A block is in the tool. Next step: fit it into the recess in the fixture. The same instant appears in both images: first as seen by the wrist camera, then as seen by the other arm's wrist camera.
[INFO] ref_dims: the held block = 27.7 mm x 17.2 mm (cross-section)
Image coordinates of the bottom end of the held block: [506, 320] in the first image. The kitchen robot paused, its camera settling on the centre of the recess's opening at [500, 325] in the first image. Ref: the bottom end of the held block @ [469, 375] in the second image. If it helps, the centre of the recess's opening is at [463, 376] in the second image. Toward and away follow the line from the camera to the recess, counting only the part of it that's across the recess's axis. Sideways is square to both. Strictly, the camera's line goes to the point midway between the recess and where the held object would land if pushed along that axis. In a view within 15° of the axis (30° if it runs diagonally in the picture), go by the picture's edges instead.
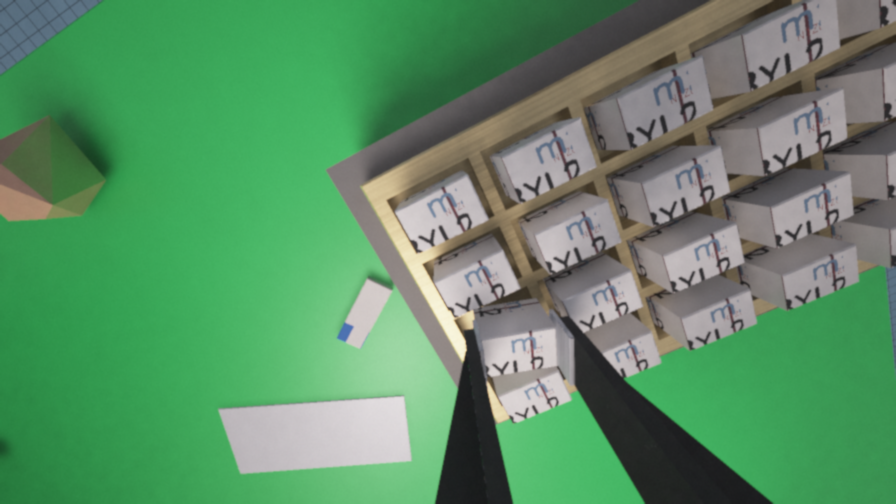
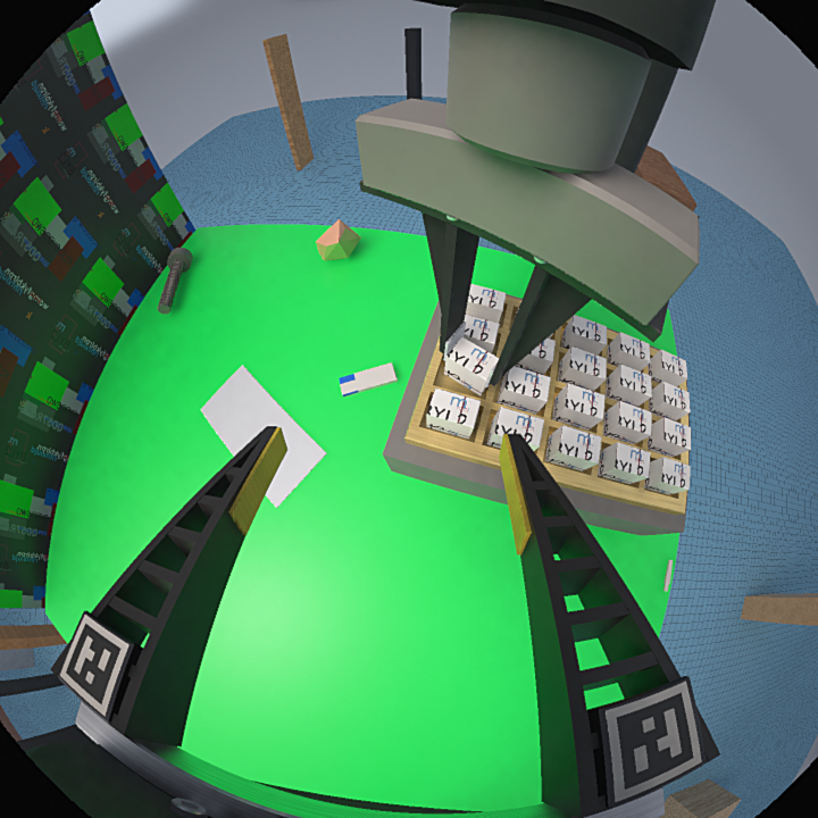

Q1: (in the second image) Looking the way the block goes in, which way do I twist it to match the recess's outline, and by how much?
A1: Counterclockwise, 17.3°
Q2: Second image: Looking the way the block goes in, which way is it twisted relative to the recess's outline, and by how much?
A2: Clockwise, 17.3°
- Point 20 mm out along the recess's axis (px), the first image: [511, 352]
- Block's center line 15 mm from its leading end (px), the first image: [514, 339]
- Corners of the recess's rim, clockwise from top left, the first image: [453, 319], [526, 285], [547, 330], [476, 361]
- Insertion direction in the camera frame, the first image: [-0.04, -0.31, 0.95]
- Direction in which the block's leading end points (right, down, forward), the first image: [-0.05, -0.32, 0.95]
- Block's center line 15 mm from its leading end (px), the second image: [472, 364]
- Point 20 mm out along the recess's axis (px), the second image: [467, 360]
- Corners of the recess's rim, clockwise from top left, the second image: [443, 353], [493, 367], [485, 400], [432, 385]
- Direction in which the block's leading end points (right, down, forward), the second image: [0.00, 0.34, 0.94]
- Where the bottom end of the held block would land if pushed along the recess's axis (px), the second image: [469, 375]
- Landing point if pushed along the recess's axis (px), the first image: [505, 319]
